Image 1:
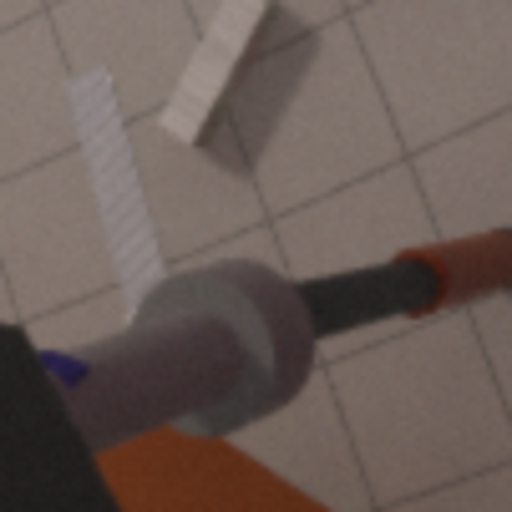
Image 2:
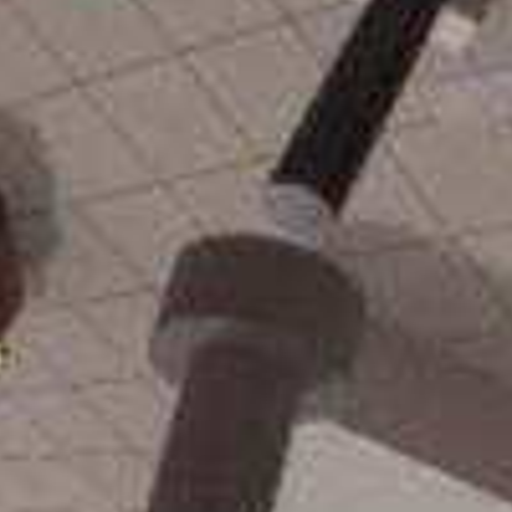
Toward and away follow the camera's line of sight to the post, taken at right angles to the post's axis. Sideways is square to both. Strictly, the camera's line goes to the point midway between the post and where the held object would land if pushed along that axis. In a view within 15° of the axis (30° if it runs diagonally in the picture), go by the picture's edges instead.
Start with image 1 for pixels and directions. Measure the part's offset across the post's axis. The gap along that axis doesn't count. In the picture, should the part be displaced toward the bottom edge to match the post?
No
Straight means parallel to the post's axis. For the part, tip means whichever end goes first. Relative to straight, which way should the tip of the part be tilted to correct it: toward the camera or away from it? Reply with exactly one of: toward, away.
away
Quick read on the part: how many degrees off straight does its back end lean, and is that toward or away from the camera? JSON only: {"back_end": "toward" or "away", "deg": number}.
{"back_end": "away", "deg": 9}
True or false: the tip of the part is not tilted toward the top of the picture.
False
